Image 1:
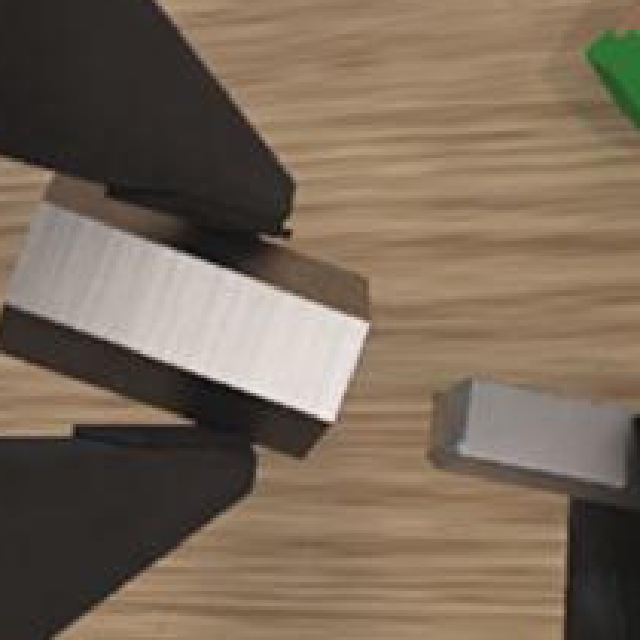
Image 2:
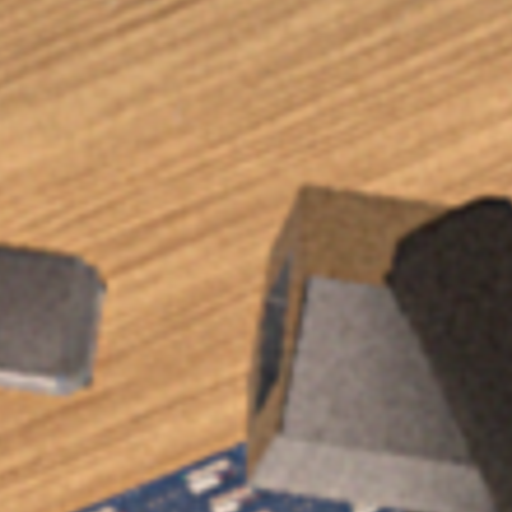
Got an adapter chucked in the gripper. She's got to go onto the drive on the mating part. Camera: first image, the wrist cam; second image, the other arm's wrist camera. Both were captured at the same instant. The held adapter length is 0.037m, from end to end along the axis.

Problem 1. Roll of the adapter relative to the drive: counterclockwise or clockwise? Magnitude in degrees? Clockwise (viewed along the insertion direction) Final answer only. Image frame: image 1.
16.7 deg clockwise
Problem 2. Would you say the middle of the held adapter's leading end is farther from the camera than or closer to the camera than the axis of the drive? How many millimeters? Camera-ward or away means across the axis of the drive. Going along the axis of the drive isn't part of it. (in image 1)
2.7 mm farther
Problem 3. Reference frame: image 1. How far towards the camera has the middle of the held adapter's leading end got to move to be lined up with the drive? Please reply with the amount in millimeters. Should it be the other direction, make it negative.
+2.7
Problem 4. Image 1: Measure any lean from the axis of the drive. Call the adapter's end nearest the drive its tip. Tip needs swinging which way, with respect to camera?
Away from the camera.
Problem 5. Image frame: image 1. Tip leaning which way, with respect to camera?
Toward the camera.
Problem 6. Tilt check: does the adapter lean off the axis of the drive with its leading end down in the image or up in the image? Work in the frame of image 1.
down
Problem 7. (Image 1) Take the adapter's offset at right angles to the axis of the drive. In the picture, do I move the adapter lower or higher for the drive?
Move it lower in the picture.
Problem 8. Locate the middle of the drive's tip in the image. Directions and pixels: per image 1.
(439,421)
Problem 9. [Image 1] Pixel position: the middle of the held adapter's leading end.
(337,370)
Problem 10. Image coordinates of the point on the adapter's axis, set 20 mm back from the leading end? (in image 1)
(171,309)
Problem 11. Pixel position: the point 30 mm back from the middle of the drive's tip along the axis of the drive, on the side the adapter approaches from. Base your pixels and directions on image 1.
(181,368)
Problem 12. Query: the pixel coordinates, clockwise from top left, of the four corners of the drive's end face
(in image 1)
(430,395), (455,380), (447,448), (423,460)
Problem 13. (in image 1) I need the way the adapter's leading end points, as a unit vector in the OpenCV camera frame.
[0.93, 0.34, 0.14]
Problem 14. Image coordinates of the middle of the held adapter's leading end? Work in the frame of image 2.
(273,336)
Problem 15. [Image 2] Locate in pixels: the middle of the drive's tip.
(95,329)
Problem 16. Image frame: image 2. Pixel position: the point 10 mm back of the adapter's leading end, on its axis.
(413,357)
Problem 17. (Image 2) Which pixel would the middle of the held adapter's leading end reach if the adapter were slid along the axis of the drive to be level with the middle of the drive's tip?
(103,312)
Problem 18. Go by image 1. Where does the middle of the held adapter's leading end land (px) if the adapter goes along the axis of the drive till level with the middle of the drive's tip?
(437,391)
